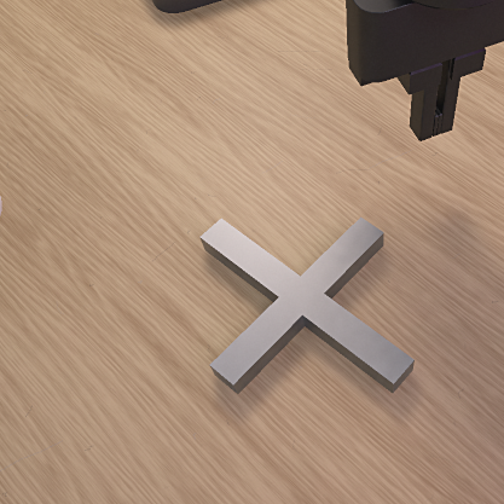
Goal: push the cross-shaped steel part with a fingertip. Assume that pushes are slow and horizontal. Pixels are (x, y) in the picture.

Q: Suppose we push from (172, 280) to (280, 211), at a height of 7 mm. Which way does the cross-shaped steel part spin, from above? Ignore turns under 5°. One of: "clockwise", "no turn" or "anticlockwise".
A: clockwise
